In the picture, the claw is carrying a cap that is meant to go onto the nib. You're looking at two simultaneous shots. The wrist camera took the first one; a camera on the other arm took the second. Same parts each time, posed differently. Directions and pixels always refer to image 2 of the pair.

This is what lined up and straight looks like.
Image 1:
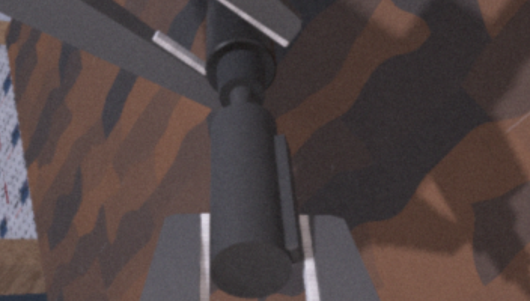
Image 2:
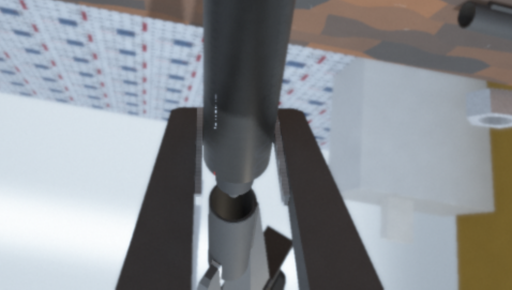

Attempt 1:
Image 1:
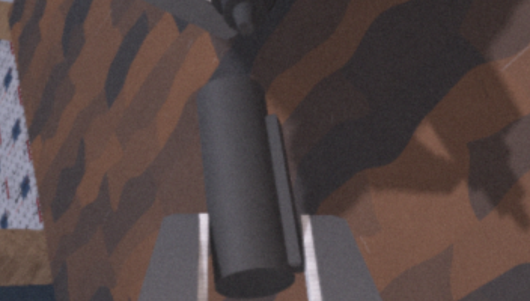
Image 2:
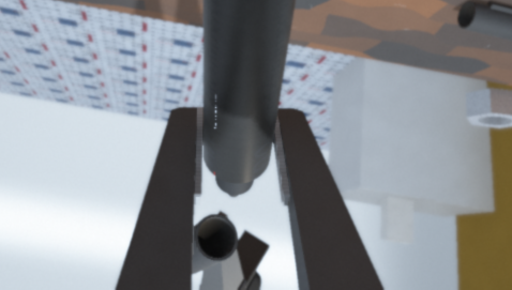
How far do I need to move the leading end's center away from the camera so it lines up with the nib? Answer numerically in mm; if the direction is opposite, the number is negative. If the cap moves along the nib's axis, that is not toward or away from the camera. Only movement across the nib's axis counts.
3
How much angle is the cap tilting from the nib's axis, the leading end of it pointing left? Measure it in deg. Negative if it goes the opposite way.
-14.3
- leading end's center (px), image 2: (216, 237)

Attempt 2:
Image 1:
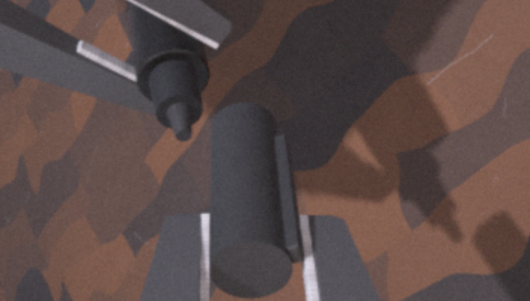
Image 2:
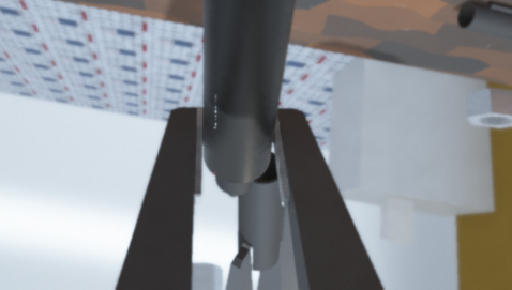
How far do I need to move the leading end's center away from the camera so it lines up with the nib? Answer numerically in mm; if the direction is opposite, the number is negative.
-12
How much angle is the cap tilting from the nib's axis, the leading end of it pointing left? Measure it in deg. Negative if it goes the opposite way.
3.6
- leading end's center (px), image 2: (261, 165)

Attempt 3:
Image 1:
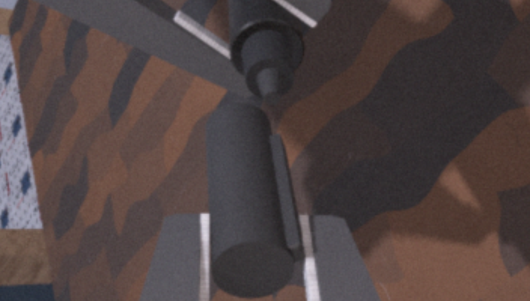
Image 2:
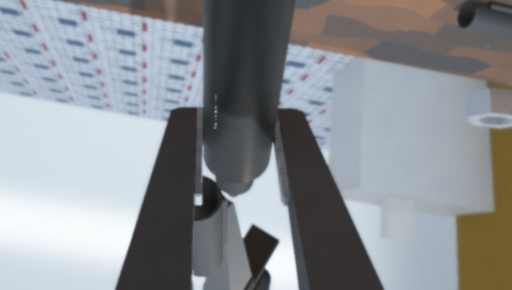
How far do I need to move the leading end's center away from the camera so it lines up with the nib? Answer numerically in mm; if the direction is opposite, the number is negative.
2
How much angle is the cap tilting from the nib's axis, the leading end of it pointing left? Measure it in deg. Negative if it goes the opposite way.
1.8
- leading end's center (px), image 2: (197, 197)
